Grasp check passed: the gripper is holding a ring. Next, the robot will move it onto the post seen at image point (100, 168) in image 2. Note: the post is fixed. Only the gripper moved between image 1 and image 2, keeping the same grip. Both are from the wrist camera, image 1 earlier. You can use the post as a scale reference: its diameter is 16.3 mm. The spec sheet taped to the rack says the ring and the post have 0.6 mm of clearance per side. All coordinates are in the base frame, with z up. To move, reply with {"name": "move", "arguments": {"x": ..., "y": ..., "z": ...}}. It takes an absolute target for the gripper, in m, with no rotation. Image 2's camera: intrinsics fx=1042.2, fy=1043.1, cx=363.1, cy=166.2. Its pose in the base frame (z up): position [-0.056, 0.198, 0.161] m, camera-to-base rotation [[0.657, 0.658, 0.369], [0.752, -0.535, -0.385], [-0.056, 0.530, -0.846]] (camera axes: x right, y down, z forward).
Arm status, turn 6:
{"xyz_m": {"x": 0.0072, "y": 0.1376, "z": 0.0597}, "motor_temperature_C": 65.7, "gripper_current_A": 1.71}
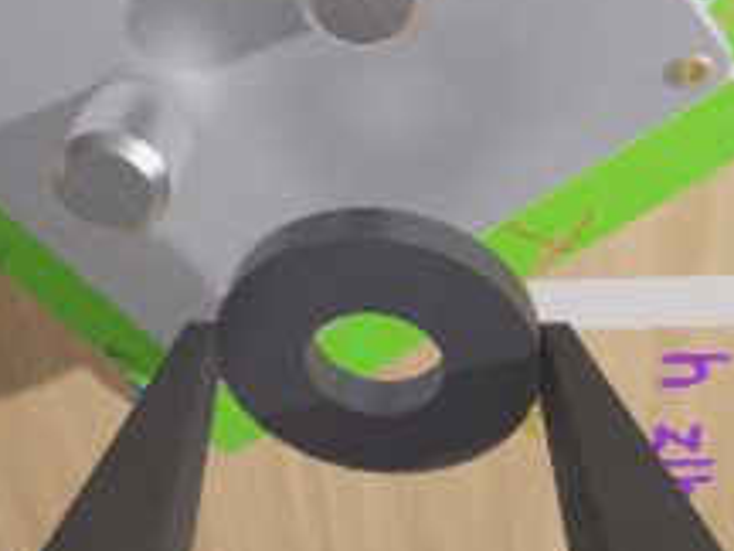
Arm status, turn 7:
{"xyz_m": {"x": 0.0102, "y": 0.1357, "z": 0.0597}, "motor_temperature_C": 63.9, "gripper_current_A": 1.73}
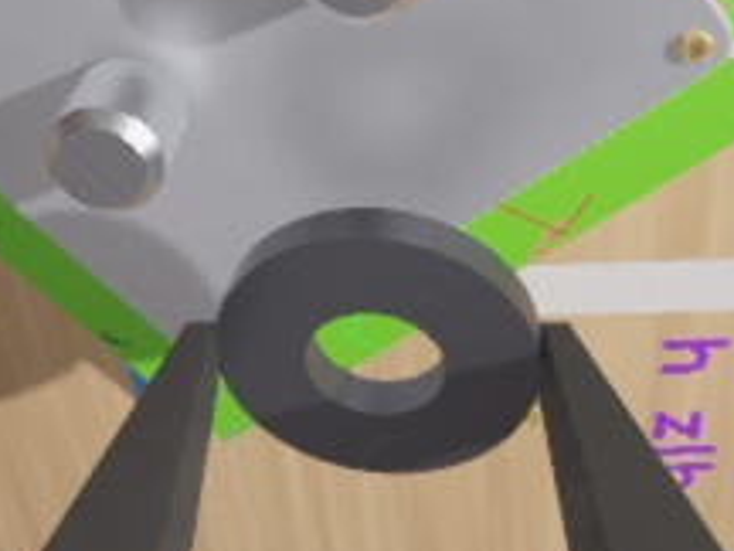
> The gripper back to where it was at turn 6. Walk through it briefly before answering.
Now at {"x": 0.0102, "y": 0.1357, "z": 0.0597}
Move by {"x": -0.0030, "y": 0.0019, "z": 0.0000}
x: 0.0102 - 0.0030 = 0.0072
y: 0.1357 + 0.0019 = 0.1376
z: 0.0597 + 0.0000 = 0.0597
Answer: {"name": "move", "arguments": {"x": 0.0072, "y": 0.1376, "z": 0.0597}}

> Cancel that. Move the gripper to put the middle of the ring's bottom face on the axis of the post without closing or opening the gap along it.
{"name": "move", "arguments": {"x": -0.0273, "y": 0.1185, "z": 0.0597}}
